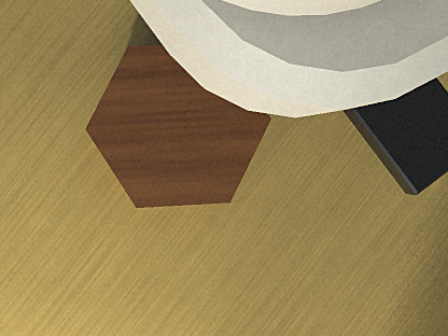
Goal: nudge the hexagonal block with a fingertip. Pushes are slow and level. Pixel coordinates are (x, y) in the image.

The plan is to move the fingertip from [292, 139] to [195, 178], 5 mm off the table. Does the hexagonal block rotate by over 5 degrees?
Yes
